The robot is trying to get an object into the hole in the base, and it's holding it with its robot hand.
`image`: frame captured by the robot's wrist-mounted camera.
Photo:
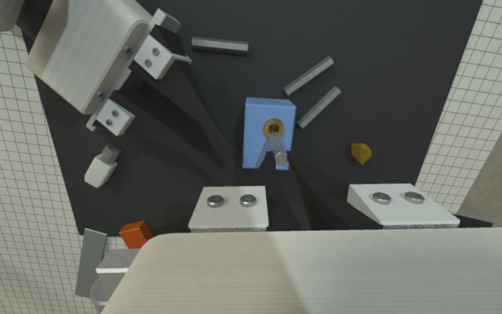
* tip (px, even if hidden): (274, 136)
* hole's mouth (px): (273, 129)
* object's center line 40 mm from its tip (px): (280, 157)
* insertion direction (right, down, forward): [-0.01, -0.36, 0.93]
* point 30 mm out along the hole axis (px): (278, 142)
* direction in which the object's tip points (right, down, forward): [-0.01, -0.36, 0.93]
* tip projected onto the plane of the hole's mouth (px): (274, 136)

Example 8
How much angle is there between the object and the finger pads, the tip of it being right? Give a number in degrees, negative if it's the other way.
0

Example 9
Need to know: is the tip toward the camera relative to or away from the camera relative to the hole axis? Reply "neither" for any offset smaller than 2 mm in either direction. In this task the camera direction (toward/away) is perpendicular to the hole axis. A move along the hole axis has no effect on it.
away

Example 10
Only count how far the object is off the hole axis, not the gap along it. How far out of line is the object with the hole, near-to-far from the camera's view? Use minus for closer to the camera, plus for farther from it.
+5 mm

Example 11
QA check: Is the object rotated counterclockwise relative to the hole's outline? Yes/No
Yes

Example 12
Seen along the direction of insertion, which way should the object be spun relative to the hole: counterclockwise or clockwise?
It should be spun clockwise.
